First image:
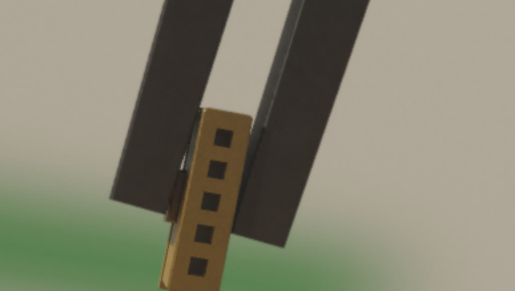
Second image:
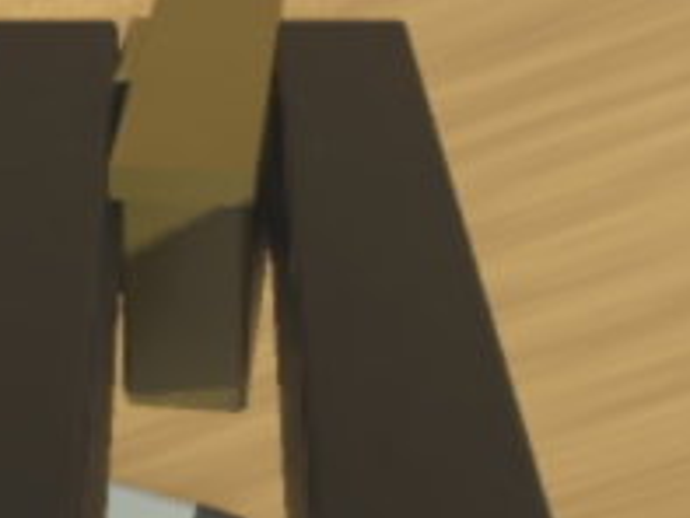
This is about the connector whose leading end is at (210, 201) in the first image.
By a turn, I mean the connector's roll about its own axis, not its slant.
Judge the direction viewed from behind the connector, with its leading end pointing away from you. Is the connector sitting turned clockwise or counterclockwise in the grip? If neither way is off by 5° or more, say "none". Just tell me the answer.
clockwise
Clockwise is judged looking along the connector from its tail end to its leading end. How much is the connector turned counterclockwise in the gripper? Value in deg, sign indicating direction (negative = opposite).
-6
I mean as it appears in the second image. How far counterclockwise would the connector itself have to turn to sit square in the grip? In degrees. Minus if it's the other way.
6
